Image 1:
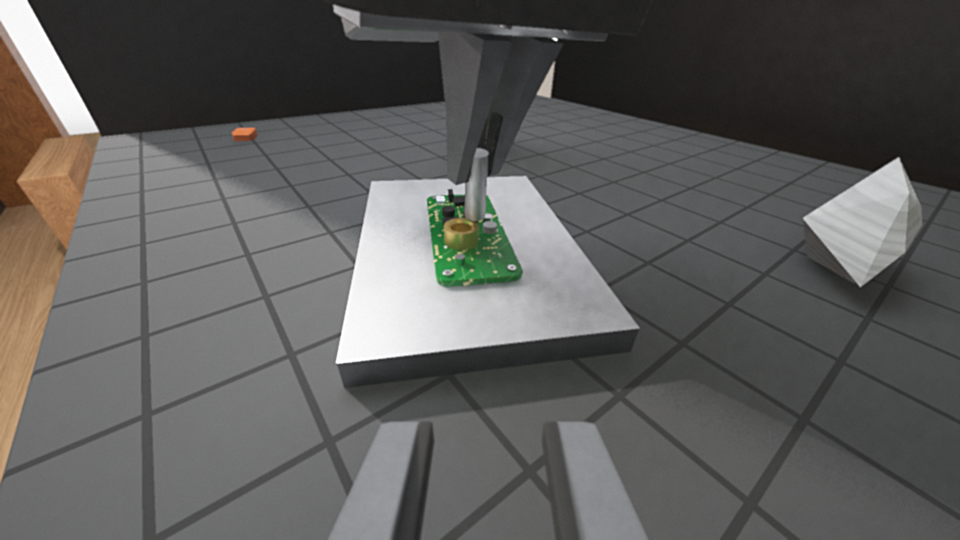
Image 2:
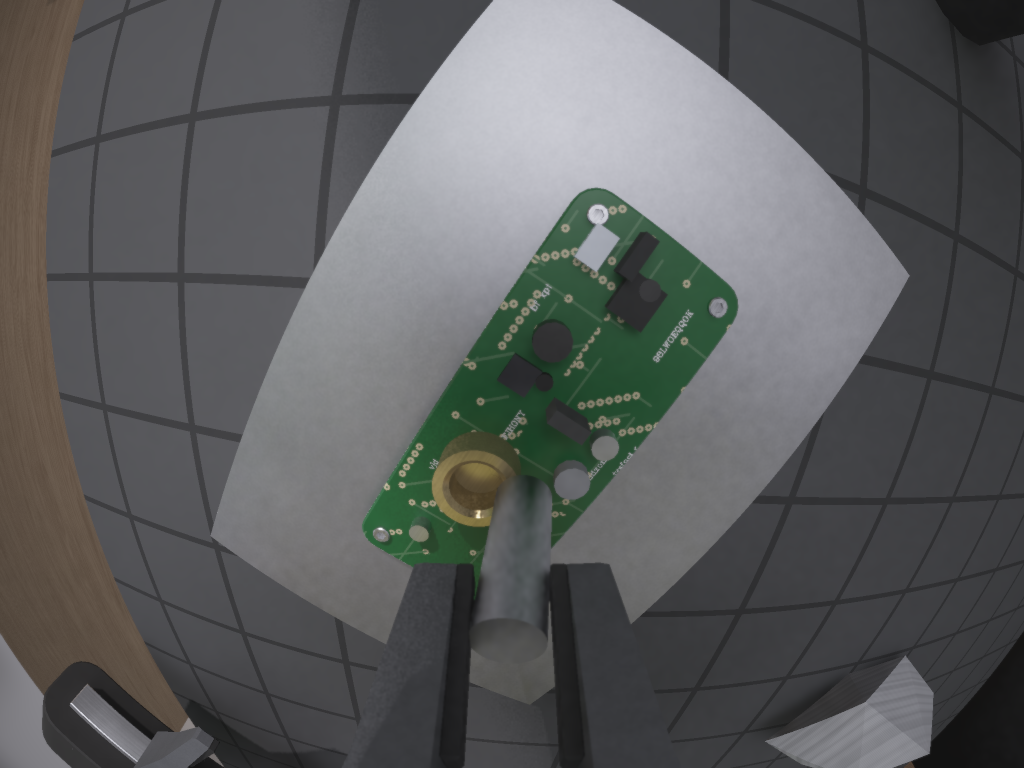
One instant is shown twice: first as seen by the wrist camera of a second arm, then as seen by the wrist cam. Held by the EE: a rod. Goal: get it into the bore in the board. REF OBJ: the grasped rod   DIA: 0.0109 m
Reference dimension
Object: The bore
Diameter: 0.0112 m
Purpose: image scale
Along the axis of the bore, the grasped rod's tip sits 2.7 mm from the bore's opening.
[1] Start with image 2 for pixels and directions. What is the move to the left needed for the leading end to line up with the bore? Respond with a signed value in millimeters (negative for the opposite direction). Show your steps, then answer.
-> Leading end at (523, 498), bore at (475, 490)
Gap along the axis ≈ 2.7 mm
Pushed straight in, it lands at (523, 491)
Its miss has a component of 48.1 px to the right
Scale that way ≈ 5.02 px/mm
Offset = 48.1 / 5.02 = 9.6 mm
=> 9.6
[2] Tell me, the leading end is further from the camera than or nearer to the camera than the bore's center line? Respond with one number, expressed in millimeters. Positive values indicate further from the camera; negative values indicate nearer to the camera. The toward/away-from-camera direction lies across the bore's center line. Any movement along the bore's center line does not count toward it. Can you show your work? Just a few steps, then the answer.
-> Image 2: leading end at (523, 498), bore at (475, 490)
Image 1: leading end at (474, 215), bore at (461, 225)
Let g be the gap along the axis, d the offset away from image 2's camera, and s the offset to the right in image 2
s ≈ 9.6 mm
In image 2 it looks -0.3 mm out along the axis: 0.52 g + 0.85 d - 0.09 s = -0.3
In image 1 it looks 5.4 mm out along the axis: 0.88 g - 0.38 d + 0.27 s = 5.4
Solving: g = 2.8 mm, d = -1.0 mm
=> -1.0
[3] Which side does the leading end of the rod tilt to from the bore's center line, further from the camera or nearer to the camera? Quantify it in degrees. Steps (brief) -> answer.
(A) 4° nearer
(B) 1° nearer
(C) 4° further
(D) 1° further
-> If it were straight, the rod would be seen about 32° from end-on
It's seen about 36° from end-on
Its back end leans 36 - 32 = 4° further from the camera, so its leading end points nearer to the camera
=> A
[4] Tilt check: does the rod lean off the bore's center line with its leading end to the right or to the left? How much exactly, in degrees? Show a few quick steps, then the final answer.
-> Leading end at (523, 498)
30 mm back along its center line: (510, 618)
If it were straight, that would be at (521, 608)
The difference has a component of 9.9 px to the left
At about 7.13 px/mm, that's 9.9 / 7.13 = 1.4 mm
Its back end leans asin(1.4 / 30) = 3° that way, so its leading end points to the right
=> right, 3°
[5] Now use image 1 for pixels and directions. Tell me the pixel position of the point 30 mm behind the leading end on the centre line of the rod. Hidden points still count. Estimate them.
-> (476, 161)
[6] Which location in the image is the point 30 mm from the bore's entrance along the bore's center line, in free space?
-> (460, 169)
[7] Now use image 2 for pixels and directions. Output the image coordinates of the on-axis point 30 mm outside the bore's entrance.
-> (455, 592)
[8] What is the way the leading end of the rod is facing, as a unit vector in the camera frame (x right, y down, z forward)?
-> [0.09, -0.37, 0.92]
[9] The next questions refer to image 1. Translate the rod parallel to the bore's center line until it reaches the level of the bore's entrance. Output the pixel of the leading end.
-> (474, 220)
